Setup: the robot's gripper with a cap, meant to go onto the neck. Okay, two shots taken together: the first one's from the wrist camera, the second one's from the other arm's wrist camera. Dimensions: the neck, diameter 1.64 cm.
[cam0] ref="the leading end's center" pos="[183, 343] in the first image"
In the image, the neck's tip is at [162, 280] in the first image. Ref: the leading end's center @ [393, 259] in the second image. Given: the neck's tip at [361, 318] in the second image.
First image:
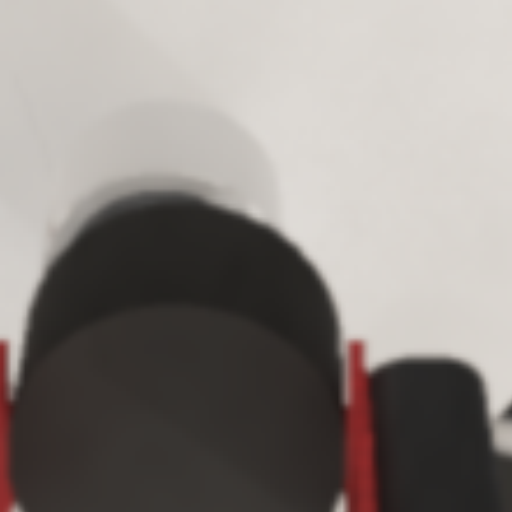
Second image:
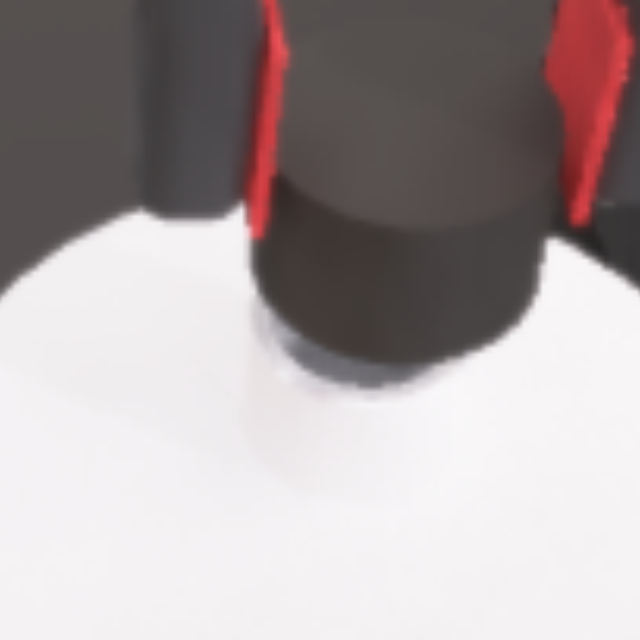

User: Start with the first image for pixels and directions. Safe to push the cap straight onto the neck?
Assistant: Not yet. Shift the cap 2 mm left and 1 mm to the near side. Then slide it straight on.
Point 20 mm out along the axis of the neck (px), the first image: [153, 440]
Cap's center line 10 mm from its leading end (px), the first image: [178, 425]
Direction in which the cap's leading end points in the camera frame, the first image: [0.01, -0.29, 0.96]
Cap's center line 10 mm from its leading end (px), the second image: [405, 158]
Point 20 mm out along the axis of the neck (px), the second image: [386, 116]
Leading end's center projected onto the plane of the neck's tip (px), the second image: [384, 325]
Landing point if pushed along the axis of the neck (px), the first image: [185, 292]
